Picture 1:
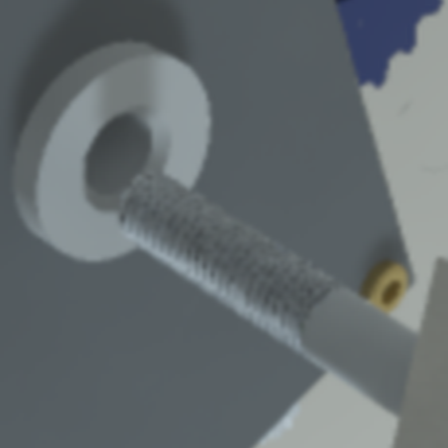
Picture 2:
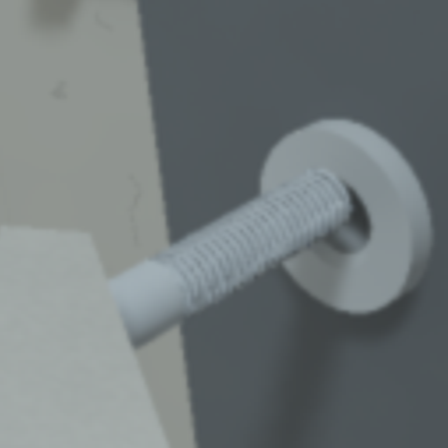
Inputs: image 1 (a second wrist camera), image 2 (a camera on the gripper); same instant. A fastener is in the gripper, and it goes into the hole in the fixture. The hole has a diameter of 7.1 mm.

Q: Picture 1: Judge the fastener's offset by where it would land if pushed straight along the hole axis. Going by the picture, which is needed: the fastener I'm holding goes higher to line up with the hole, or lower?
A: higher

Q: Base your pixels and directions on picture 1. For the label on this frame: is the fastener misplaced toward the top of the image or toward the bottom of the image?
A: Bottom

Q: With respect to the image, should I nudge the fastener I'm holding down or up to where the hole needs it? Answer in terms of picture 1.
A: up

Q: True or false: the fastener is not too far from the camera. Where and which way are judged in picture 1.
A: False

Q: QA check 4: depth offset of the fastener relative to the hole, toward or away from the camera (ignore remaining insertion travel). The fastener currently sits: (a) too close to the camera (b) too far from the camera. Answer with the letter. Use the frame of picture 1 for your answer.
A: b

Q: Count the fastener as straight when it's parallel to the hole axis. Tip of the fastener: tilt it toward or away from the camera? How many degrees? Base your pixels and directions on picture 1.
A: Toward, 3°

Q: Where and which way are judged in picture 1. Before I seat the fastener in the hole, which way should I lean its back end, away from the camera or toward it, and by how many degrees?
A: Away from the camera, by 3 degrees.
